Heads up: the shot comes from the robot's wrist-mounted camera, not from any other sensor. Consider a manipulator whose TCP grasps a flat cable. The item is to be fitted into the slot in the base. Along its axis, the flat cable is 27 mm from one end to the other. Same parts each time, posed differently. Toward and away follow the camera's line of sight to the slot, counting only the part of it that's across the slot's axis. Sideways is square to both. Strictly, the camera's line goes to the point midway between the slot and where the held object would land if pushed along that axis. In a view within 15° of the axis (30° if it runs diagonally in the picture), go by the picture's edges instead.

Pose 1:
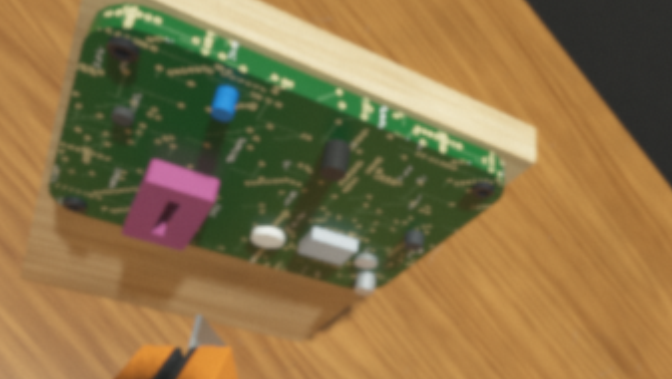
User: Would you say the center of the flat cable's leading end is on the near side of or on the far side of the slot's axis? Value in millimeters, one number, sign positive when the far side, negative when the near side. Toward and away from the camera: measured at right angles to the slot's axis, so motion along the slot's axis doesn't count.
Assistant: -20.8
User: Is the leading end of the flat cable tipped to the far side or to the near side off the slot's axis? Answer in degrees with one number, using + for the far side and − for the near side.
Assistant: 0
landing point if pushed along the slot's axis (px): (246, 187)
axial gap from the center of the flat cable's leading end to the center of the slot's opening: 29.1 mm

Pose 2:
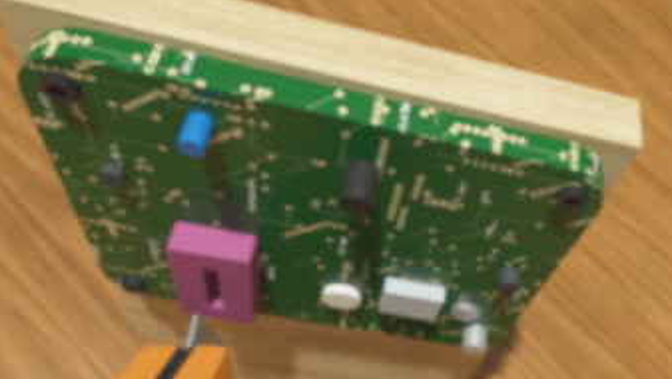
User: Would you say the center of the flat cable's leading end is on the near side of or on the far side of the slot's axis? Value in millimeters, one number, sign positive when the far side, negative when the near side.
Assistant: 0.7
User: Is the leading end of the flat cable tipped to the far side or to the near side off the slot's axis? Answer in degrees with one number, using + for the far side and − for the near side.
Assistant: -1
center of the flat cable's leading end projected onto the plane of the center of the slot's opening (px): (223, 294)
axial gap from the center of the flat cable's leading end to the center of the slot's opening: 7.0 mm

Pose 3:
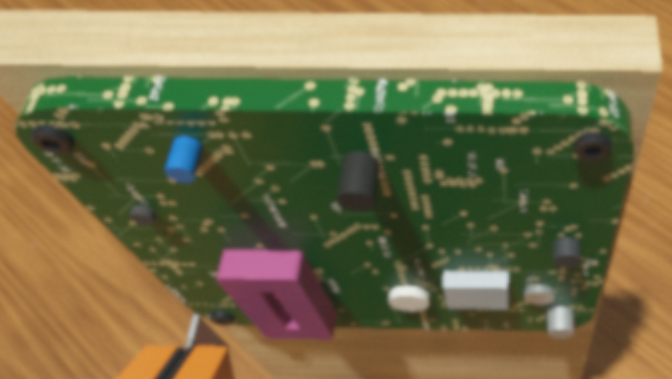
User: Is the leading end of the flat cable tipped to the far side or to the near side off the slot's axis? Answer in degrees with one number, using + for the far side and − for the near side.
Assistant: 0
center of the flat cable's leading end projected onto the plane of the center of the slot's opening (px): (217, 310)
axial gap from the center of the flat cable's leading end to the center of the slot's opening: 3.7 mm

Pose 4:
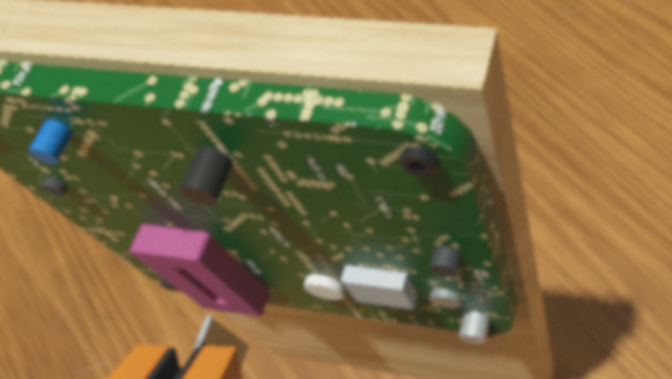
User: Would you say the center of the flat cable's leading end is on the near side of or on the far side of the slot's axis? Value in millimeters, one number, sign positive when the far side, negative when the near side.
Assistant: -8.0
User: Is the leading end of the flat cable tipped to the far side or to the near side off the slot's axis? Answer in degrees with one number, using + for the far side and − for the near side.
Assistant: 0
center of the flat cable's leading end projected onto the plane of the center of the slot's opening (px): (245, 288)
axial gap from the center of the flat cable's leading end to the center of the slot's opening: 8.0 mm

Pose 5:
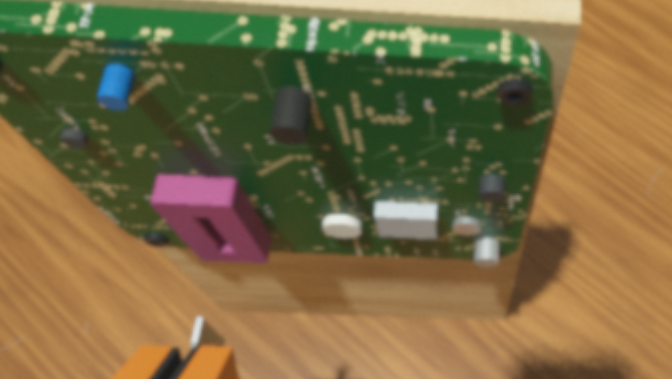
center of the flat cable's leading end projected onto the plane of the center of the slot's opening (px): (229, 236)
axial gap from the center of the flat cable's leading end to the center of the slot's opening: 17.1 mm

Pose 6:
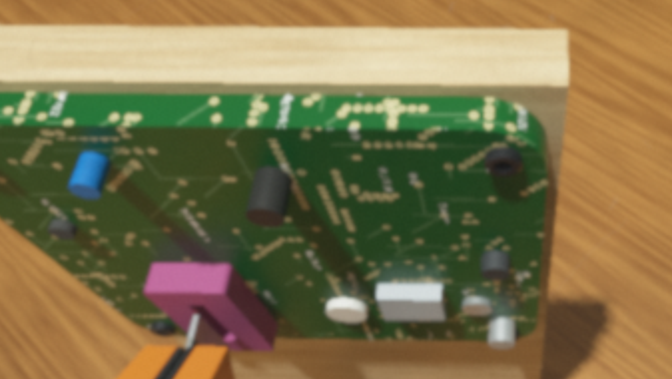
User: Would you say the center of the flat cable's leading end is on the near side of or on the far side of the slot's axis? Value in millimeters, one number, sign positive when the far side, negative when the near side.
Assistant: 0.0
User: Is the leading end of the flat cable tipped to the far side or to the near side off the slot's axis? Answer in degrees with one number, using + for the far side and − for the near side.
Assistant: 0
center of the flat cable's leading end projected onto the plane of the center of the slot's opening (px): (214, 324)
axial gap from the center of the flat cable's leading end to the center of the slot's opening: 1.2 mm

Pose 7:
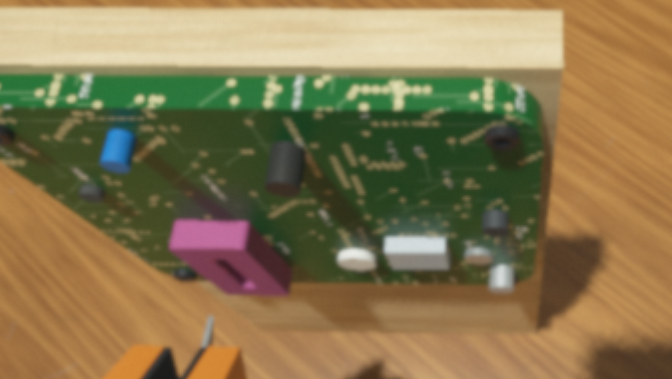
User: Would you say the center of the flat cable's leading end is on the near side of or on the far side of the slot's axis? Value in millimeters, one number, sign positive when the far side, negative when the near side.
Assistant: -5.0
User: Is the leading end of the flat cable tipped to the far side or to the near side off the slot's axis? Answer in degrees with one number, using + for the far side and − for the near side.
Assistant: 6
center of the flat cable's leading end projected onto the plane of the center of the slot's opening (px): (223, 264)
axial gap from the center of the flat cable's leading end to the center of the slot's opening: 12.1 mm

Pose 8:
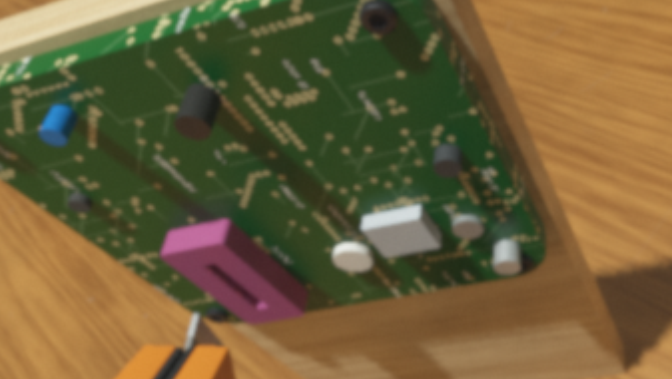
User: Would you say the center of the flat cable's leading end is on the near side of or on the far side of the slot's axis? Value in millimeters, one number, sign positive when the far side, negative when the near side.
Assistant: -2.1
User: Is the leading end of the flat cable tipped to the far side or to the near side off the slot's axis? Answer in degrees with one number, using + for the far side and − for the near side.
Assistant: -2
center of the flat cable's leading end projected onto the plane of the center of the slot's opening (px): (226, 279)
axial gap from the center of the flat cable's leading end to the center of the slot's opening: 10.6 mm
